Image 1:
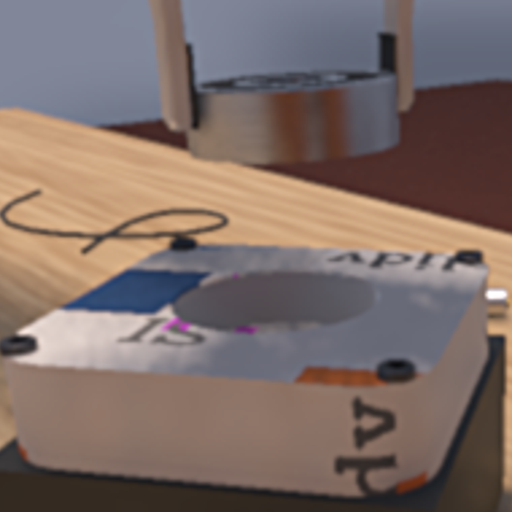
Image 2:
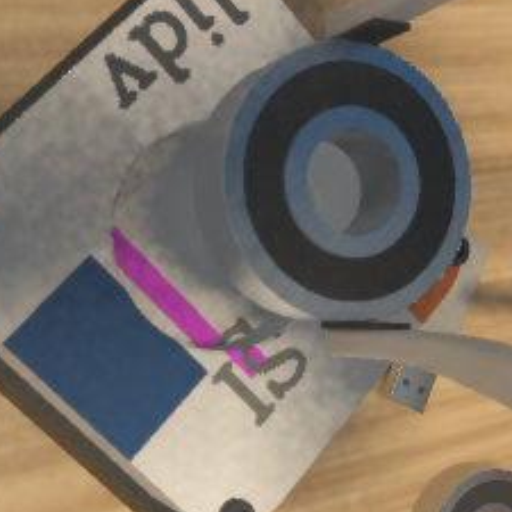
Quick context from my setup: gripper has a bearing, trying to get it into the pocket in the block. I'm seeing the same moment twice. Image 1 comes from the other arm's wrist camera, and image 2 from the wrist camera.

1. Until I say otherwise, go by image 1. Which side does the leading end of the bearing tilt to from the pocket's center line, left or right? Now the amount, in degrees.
Right, 2°

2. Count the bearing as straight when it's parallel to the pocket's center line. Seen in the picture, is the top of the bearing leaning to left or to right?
left

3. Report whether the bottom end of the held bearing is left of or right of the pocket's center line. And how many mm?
Right, 6.0 mm

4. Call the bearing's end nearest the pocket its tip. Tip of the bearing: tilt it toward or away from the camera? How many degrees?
Away, 2°

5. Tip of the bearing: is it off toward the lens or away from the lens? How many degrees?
Toward the lens, 2°

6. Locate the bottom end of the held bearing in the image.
x=295, y=146

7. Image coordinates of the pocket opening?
x=275, y=298

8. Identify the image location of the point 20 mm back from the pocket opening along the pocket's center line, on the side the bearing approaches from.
x=268, y=200

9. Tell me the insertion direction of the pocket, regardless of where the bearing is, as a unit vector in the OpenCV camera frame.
[0.01, 0.92, 0.38]

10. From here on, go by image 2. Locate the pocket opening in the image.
x=225, y=237

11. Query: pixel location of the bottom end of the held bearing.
x=317, y=189

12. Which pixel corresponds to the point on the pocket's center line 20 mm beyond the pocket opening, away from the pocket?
x=273, y=229

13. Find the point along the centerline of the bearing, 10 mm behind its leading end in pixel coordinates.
x=347, y=183

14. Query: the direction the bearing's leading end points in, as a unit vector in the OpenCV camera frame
[-0.42, -0.03, 0.91]

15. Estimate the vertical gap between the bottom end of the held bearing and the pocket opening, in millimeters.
30.3 mm

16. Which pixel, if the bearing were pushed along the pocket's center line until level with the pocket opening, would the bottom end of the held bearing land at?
x=237, y=207

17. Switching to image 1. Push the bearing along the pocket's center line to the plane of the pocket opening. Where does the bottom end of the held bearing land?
x=305, y=296

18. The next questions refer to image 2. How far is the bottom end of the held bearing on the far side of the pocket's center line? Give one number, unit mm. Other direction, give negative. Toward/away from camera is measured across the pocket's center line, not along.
+3.6
